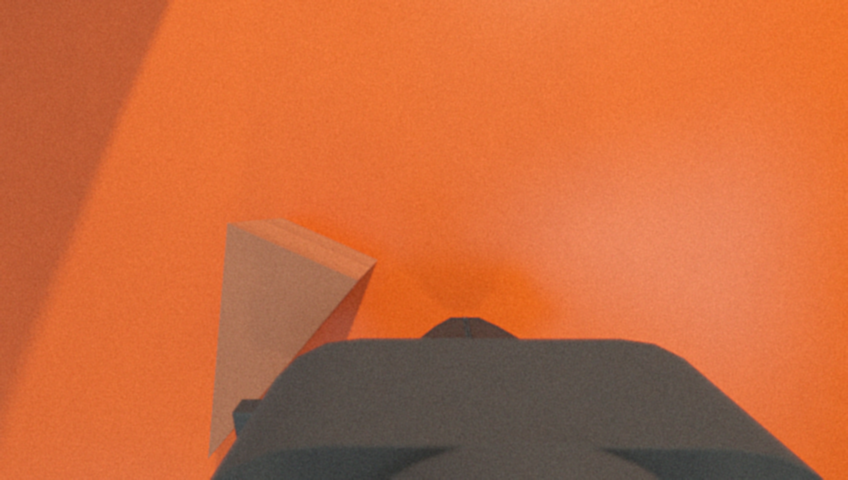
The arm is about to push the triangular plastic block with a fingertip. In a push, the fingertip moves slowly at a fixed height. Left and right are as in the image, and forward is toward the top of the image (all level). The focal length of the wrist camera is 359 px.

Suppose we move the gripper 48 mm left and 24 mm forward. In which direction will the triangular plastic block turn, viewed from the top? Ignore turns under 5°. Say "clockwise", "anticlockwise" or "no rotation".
anticlockwise
